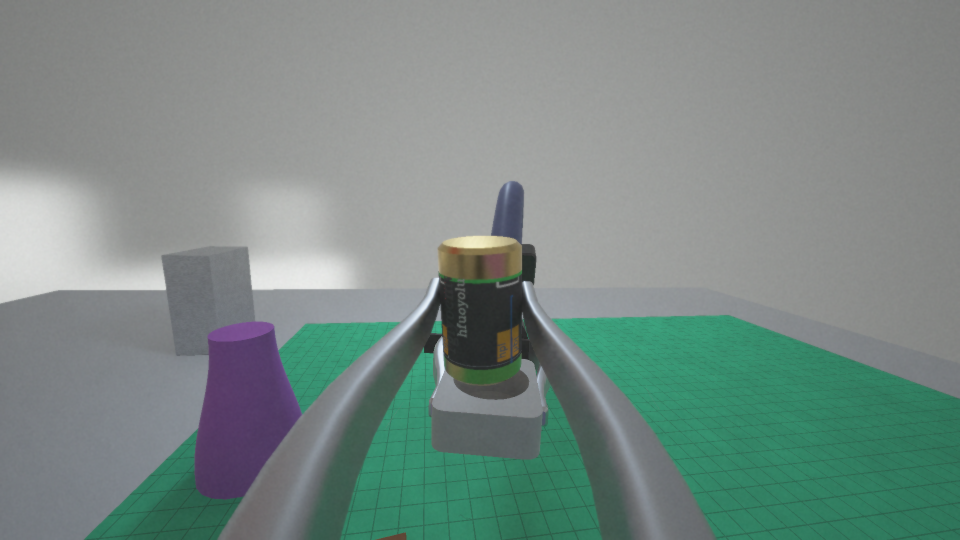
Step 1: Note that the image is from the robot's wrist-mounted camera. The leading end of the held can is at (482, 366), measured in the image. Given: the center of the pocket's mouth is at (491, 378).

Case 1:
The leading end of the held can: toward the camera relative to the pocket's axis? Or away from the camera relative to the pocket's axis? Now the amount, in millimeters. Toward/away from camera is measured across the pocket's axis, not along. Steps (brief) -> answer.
Leading end at (482, 366), pocket at (491, 378)
Gap along the axis ≈ 17.1 mm
Pushed straight in, it lands at (481, 403)
Its miss has a component of 25.4 px toward the camera
Scale that way ≈ 1.15 px/mm
Offset = 25.4 / 1.15 = 22.1 mm
Answer: 22.1 mm toward
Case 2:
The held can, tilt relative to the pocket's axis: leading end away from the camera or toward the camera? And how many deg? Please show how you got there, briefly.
If it were straight, the held can would be seen about 64° from end-on
It's seen about 59° from end-on
Its back end leans 64 - 59 = 5° toward the camera, so its leading end points away from the camera
Answer: 5° away
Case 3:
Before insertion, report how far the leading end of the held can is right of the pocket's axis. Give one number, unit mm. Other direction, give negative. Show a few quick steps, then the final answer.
Leading end at (482, 366), pocket at (491, 378)
Gap along the axis ≈ 17.1 mm
Pushed straight in, it lands at (481, 403)
Its miss has a component of 8.8 px left
Scale that way ≈ 2.17 px/mm
Offset = 8.8 / 2.17 = 4.1 mm
Answer: -4.1
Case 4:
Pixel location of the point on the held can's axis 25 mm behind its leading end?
(481, 310)
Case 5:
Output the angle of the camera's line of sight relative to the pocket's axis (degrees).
62
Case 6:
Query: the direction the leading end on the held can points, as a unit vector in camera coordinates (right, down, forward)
[0.02, 0.97, 0.24]
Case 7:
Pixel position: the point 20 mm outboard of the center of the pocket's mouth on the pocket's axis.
(492, 340)
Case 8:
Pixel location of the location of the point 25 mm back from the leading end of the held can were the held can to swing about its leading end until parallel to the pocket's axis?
(485, 308)
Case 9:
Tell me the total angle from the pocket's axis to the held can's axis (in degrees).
6
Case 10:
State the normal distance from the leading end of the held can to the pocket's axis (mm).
22.4
